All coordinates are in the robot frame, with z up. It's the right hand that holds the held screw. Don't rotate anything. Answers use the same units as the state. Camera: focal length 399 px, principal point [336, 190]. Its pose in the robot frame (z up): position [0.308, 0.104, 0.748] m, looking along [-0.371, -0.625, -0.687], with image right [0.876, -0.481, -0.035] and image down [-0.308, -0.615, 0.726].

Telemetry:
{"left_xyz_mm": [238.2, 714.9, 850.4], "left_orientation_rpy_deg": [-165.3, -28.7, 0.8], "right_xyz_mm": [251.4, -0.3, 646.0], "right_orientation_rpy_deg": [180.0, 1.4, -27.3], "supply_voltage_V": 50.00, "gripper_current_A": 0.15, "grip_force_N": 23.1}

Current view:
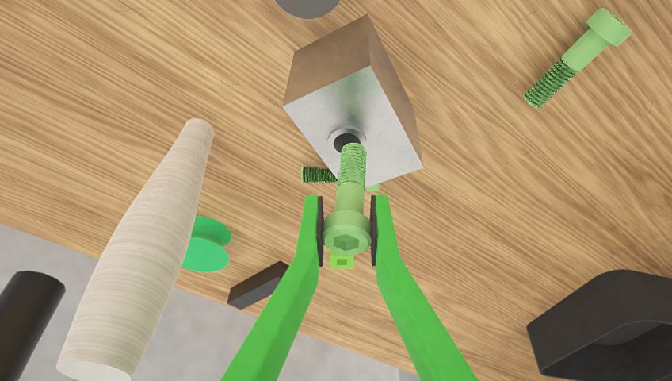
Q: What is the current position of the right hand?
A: [251.4, -0.3, 646.0]

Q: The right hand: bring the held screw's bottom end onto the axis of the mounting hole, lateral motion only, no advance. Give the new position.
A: [247.9, 0.3, 646.0]
